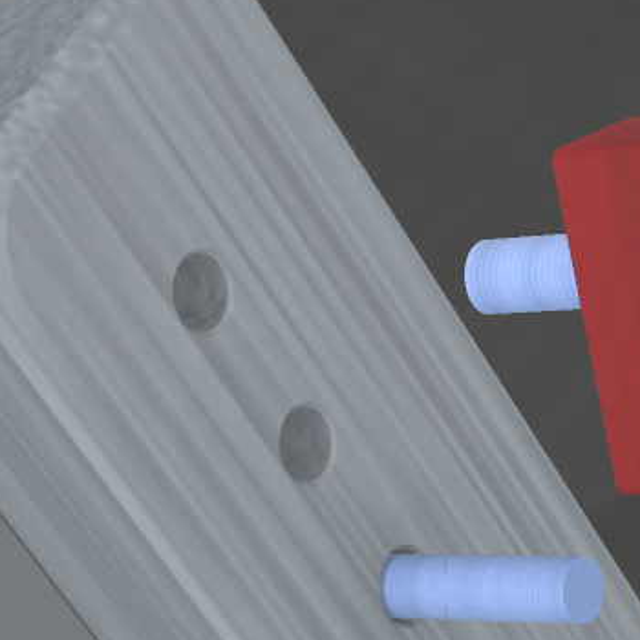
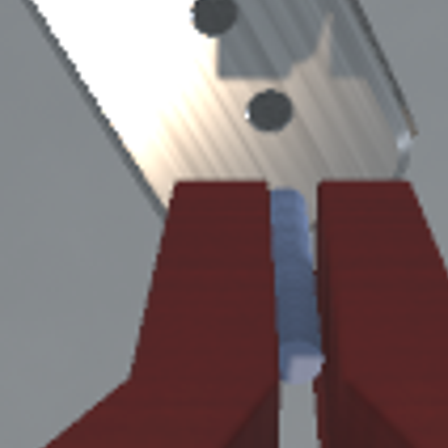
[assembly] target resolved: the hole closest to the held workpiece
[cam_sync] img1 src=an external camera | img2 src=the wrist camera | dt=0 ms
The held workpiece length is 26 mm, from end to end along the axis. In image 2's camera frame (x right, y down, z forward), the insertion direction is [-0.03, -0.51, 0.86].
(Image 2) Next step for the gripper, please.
It's lined up and straight, so slide it straight in.
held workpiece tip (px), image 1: (487,277)
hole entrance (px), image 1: (203,292)
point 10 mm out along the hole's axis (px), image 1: (322,285)
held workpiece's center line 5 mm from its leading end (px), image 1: (557,272)
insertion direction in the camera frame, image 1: [-0.72, -0.02, 0.69]
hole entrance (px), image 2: (270,111)
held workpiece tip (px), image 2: (284,206)
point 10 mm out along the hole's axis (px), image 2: (275,150)
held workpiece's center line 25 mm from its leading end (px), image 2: (296,352)
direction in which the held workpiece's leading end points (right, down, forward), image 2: [0.00, -0.51, 0.86]
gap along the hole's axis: 22.9 mm
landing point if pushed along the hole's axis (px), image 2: (270,111)
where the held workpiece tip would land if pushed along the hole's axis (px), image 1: (204,293)
